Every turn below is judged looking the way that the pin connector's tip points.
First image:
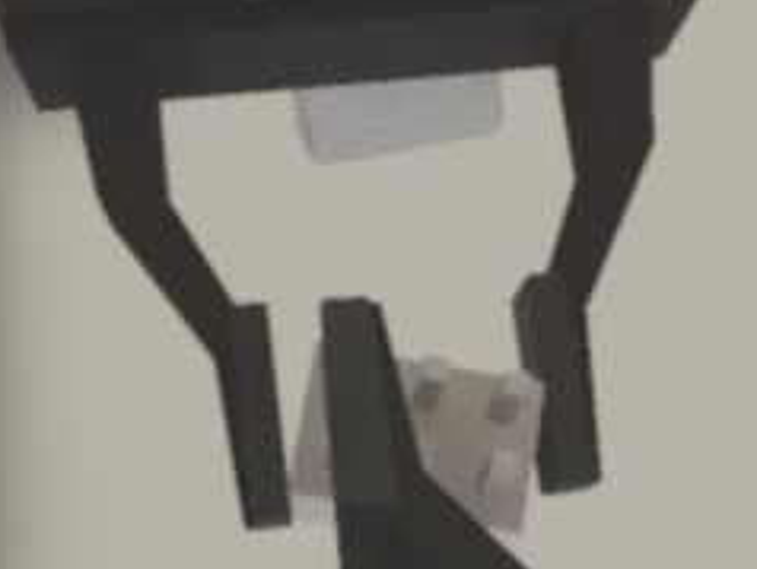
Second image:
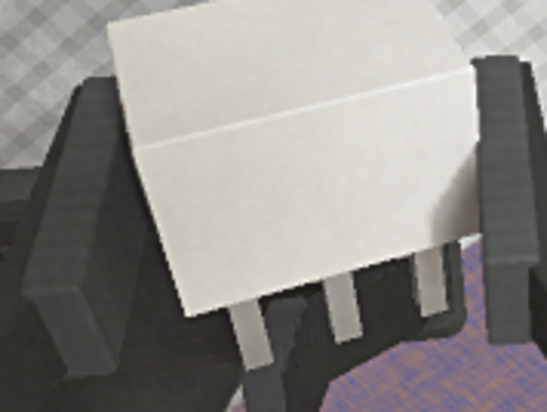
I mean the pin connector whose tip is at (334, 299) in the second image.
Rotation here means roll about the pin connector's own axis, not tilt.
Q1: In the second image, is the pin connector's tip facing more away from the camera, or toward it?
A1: Away
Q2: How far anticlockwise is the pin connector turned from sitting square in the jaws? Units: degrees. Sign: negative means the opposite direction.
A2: +17
